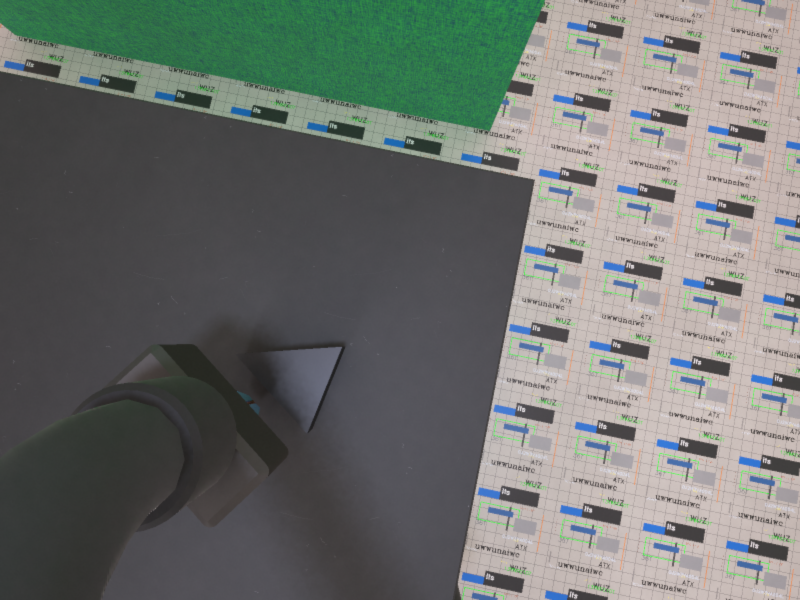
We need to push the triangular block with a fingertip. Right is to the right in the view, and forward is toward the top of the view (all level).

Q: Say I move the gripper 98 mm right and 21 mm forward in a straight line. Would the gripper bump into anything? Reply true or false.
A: true
